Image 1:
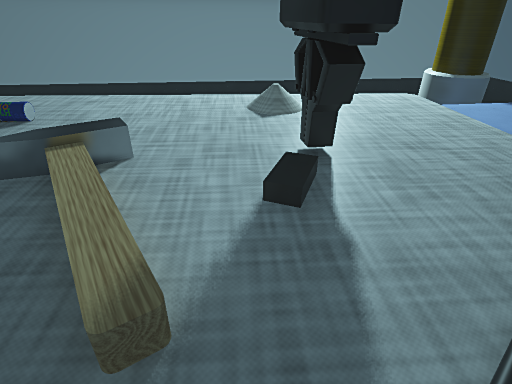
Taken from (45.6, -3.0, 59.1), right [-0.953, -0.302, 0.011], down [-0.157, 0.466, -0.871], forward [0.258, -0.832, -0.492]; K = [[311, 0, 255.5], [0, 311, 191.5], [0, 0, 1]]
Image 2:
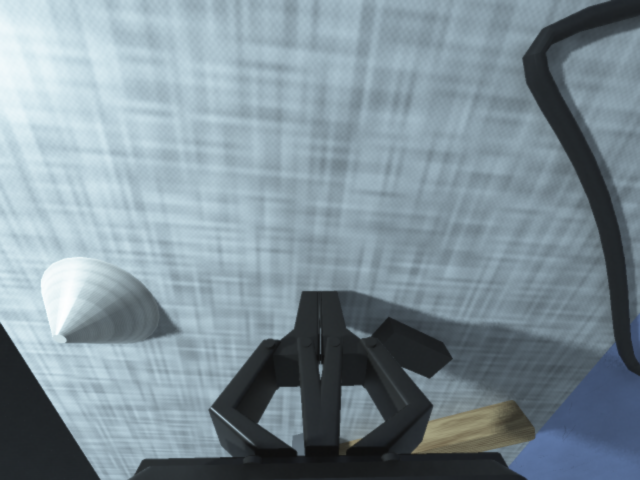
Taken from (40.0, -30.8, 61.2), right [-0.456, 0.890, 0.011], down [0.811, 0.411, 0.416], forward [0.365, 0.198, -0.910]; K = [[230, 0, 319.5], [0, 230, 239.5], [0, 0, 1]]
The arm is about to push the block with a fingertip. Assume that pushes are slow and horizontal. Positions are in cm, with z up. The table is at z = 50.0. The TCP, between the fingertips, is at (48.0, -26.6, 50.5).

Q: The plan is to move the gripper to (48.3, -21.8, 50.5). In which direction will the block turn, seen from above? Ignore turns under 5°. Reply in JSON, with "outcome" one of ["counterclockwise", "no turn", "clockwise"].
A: {"outcome": "no turn"}
